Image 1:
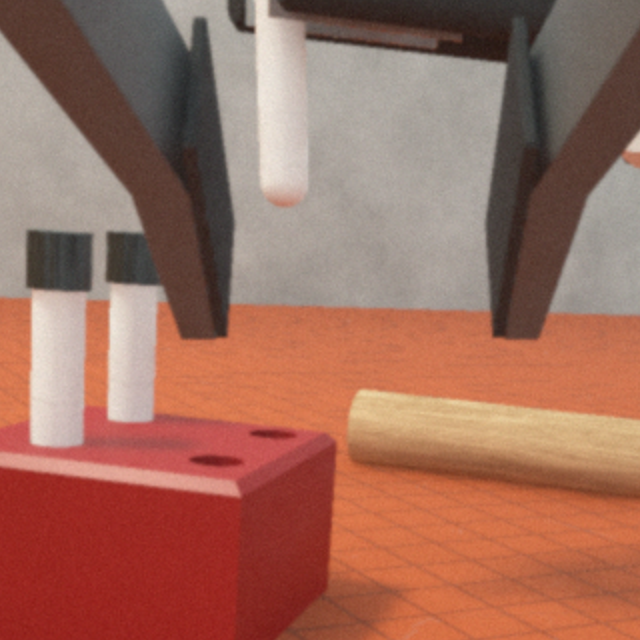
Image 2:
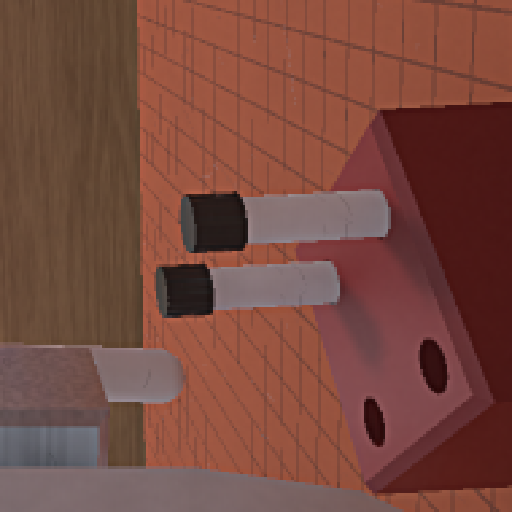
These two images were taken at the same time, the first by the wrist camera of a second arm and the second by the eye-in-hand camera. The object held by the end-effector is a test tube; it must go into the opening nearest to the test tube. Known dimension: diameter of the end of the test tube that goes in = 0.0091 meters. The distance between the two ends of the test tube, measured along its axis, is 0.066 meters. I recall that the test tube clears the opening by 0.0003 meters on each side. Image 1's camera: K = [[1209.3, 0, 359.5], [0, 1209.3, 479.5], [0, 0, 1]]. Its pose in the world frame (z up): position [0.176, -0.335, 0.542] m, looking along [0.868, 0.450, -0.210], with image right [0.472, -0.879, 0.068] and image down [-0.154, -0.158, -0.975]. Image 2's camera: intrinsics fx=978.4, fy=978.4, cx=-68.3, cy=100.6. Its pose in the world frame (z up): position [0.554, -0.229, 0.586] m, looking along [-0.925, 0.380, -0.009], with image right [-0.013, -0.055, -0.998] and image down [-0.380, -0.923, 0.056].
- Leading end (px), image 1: (285, 206)
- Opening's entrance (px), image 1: (273, 434)
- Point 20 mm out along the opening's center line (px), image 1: (278, 332)
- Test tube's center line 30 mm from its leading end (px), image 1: (281, 42)
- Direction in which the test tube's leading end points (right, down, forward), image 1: [0.02, 0.98, 0.17]
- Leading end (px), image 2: (184, 376)
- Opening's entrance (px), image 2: (433, 365)
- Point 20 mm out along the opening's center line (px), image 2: (319, 372)
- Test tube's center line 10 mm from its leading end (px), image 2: (126, 374)
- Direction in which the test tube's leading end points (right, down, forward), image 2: [1.00, 0.03, -0.03]
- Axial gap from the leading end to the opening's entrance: 43.9 mm
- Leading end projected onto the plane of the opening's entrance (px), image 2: (434, 361)
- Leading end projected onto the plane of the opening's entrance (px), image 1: (273, 433)

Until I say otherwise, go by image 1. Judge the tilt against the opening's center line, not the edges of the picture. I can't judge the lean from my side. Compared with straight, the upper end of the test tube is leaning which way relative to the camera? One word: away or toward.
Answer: away

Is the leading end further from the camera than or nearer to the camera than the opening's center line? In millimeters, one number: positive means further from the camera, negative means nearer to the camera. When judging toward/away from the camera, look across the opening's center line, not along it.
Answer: 1.1

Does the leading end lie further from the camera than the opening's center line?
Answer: Yes

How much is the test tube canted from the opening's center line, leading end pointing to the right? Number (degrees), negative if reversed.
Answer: 5

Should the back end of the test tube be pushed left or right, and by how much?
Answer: Right, 5°
